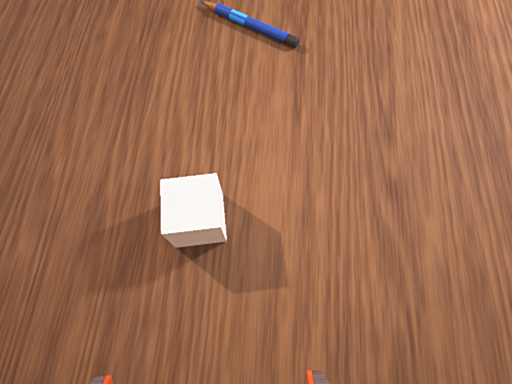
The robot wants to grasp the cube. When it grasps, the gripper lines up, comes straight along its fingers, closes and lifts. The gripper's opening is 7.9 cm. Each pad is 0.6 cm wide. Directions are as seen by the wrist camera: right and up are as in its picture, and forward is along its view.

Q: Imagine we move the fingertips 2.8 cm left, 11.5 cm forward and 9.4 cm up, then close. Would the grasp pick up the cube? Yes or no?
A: No

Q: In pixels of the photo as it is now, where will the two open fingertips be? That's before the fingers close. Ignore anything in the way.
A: (139, 168) and (245, 165)

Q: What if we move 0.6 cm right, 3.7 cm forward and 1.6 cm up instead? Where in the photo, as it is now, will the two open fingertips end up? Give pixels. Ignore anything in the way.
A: (154, 310) and (306, 306)

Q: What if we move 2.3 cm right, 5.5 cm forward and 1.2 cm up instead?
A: (193, 306) and (332, 302)

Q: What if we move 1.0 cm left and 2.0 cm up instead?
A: (87, 331) and (280, 326)
